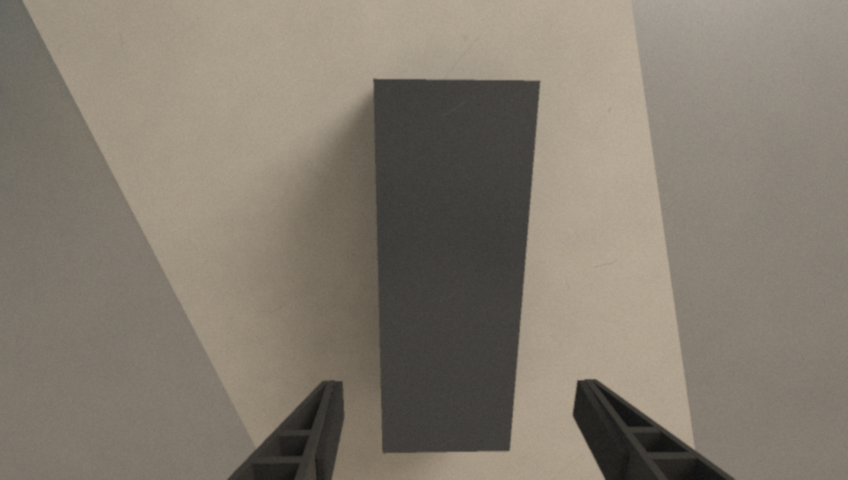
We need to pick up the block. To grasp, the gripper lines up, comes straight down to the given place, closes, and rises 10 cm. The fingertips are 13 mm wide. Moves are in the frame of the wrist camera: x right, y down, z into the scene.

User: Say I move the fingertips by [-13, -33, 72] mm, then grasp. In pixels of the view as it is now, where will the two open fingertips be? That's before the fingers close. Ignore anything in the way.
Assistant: [343, 269] and [492, 270]

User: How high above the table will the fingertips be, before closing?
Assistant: 9 mm

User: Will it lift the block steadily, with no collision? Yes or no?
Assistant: No
